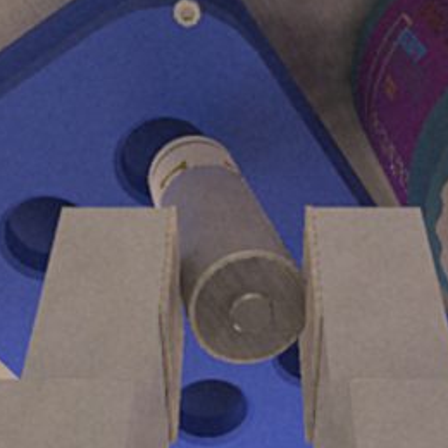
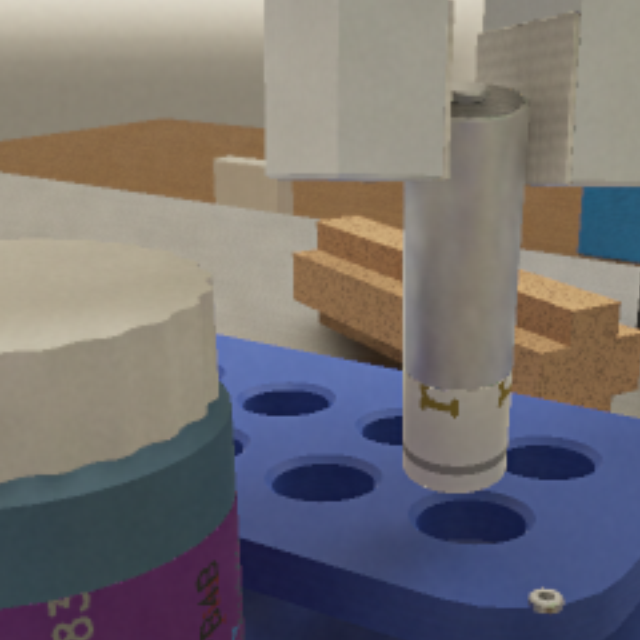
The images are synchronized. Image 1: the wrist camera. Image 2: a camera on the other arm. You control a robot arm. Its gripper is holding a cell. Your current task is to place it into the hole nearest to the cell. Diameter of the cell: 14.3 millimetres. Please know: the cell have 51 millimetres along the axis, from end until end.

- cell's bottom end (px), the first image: (192, 177)
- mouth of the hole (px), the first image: (166, 163)
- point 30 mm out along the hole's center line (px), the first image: (171, 254)
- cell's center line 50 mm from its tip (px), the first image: (250, 309)
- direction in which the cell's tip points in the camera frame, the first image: [-0.18, -0.38, 0.91]
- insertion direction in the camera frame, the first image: [-0.09, -0.53, 0.84]
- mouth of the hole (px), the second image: (471, 515)
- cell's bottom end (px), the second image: (454, 466)
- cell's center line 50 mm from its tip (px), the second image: (466, 98)
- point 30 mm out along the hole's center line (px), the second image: (480, 312)
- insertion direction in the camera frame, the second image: [0.00, 0.90, 0.43]
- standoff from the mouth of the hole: 9.1 mm
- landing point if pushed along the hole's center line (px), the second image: (452, 525)
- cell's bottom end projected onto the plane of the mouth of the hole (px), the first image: (190, 153)
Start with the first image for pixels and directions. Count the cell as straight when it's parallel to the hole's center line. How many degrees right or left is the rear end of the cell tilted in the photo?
6° right.
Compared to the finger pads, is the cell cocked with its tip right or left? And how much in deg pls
left, 10°
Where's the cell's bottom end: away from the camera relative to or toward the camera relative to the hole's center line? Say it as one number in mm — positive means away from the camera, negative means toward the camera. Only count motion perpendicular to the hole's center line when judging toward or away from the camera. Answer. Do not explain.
-1.4
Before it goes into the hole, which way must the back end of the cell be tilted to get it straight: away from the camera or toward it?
The back end must be tilted 9° away from the camera.
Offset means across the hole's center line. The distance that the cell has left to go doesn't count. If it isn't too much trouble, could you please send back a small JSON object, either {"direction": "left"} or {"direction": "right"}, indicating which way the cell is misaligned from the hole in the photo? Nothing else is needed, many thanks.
{"direction": "right"}
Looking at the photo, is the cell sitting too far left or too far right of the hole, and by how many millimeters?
Too far right, 4.1 mm
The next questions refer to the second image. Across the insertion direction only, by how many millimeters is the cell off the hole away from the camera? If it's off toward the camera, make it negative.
-3.4 mm
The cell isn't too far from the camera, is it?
No, it isn't.
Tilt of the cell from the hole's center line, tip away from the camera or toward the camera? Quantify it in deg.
away, 10°
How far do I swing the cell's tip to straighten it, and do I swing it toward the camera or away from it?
10°, toward the camera
